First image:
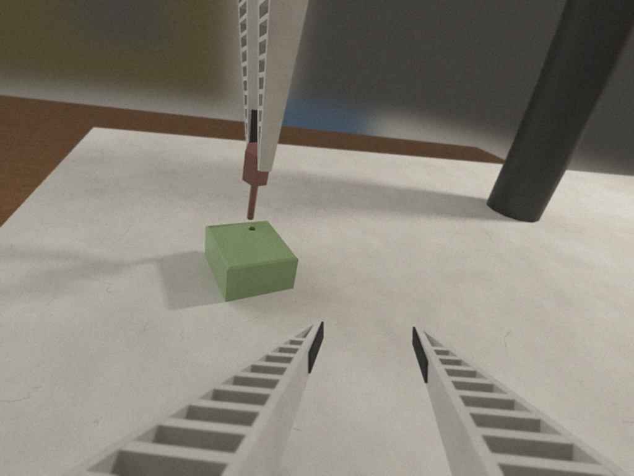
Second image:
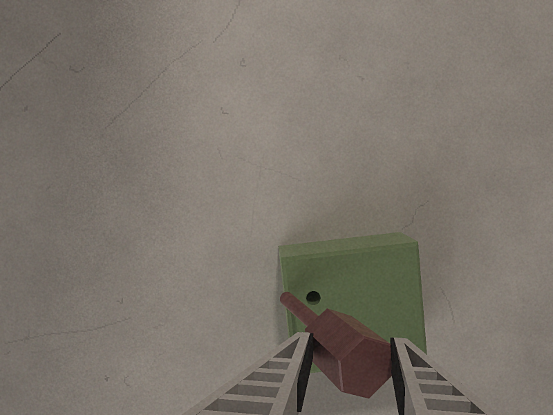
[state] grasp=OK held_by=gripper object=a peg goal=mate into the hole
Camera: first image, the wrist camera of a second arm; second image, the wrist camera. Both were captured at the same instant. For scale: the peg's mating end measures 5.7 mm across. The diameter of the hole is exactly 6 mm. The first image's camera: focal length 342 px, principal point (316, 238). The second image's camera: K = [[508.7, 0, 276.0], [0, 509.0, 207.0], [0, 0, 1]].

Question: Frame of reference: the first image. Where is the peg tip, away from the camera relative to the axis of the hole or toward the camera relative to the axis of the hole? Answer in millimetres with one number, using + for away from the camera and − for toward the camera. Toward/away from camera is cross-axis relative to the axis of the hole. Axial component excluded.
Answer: +12
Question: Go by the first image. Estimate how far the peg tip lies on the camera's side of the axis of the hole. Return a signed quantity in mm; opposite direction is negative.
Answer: -12
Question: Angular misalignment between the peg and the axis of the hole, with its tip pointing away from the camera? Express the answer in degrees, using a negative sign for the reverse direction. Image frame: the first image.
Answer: +18
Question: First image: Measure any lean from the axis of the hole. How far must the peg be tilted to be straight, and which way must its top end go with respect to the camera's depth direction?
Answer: 18 degrees, top end away from the camera
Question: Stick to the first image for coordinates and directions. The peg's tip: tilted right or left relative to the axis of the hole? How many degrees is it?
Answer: left, 2 degrees
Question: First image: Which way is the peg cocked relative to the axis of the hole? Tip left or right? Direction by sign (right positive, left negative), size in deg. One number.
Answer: -2
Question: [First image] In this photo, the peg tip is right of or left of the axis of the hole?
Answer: left
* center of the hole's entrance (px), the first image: (251, 228)
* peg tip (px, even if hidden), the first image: (250, 218)
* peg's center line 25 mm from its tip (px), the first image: (253, 194)
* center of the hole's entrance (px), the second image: (313, 298)
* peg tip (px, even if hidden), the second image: (285, 298)
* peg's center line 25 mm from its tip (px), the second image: (310, 319)
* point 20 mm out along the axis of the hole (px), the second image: (319, 313)
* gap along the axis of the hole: 3 mm
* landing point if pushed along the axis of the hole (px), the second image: (285, 296)
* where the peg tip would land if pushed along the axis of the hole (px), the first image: (249, 221)
